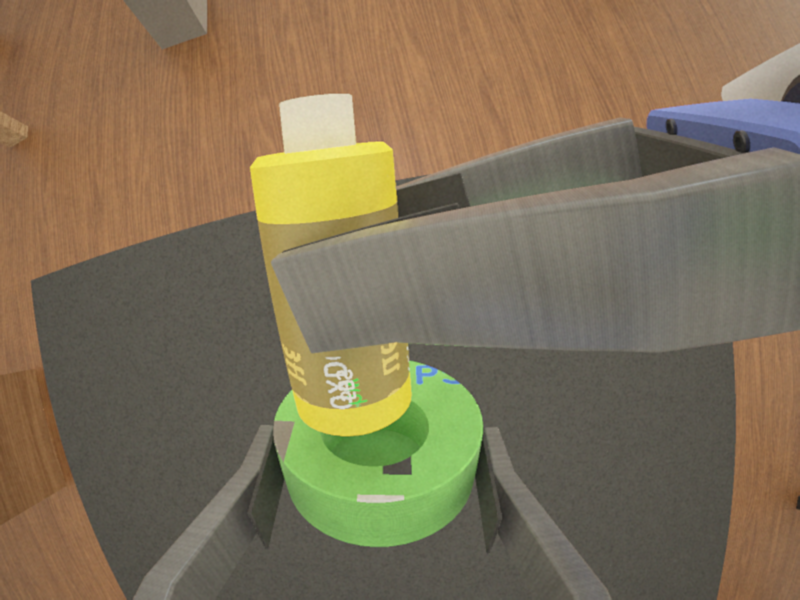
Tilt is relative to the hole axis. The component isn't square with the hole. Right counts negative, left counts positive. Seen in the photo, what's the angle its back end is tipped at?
4°

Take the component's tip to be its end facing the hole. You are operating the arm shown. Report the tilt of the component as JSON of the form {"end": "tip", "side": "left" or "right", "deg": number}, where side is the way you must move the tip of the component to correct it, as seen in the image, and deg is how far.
{"end": "tip", "side": "left", "deg": 4}

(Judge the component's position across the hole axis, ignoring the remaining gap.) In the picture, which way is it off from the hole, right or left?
left

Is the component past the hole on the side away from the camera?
No

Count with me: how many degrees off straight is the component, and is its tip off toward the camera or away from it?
4 degrees, toward the camera.
